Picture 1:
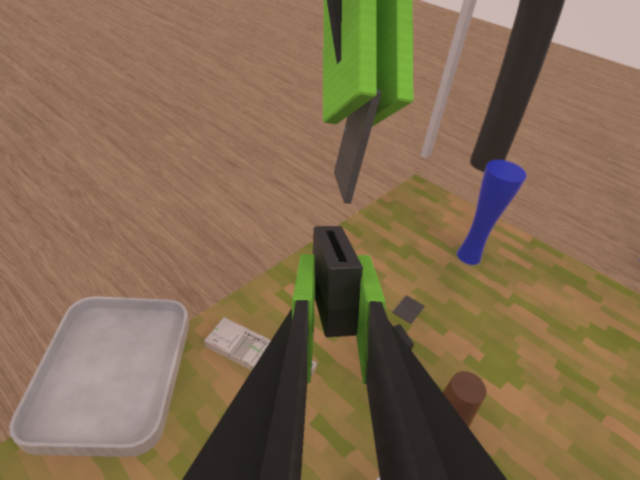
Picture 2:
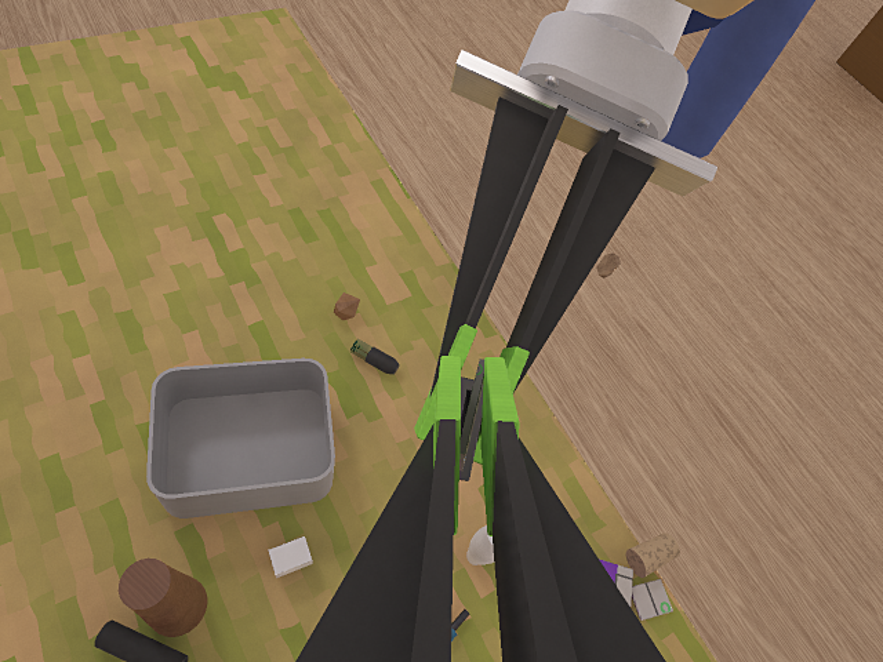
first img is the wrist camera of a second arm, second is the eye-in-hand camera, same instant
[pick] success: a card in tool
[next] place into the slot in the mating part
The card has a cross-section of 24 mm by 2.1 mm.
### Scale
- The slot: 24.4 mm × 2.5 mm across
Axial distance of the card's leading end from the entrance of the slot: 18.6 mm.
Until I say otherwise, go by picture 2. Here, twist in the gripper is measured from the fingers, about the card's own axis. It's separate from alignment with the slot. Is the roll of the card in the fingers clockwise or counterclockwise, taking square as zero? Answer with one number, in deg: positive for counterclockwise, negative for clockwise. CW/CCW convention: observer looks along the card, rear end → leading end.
-12
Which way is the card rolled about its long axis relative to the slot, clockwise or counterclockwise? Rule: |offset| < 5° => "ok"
ok
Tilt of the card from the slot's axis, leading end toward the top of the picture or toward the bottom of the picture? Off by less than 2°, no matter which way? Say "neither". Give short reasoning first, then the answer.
Leading end at [468, 429]
30 mm back along its center line: [472, 406]
If it were straight, that would be at [489, 423]
The difference has a component of 16.5 px toward the top of the picture
At about 4.1 px/mm, that's 16.5 / 4.1 = 4.0 mm
Its rear end leans asin(4.0 / 30) = 8° that way, so its leading end points toward the bottom of the picture
=> Down
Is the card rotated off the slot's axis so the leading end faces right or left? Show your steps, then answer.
Leading end at [468, 429]
30 mm back along its center line: [472, 406]
If it were straight, that would be at [489, 423]
The difference has a component of 16.2 px left
At about 4.02 px/mm, that's 16.2 / 4.02 = 4.0 mm
Its rear end leans asin(4.0 / 30) = 8° that way, so its leading end points right
=> Right
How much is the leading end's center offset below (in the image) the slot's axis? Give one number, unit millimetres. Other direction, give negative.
1.6
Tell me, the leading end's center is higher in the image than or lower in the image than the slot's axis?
Lower
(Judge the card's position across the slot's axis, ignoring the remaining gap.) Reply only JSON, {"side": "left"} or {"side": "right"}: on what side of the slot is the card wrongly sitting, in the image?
{"side": "left"}
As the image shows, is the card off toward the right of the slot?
No
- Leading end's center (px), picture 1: [341, 187]
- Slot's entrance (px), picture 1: [336, 244]
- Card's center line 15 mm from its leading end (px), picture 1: [353, 141]
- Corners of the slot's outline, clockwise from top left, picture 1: [325, 229], [333, 229], [347, 261], [339, 261]
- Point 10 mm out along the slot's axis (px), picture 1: [337, 215]
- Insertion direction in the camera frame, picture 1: [-0.04, 0.91, 0.41]
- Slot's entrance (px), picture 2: [463, 427]
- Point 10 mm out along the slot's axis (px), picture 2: [468, 426]
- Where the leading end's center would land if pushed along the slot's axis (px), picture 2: [459, 433]
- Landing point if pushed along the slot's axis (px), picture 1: [338, 241]
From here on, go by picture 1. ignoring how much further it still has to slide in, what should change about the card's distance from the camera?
make it closer
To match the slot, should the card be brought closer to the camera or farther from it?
Closer
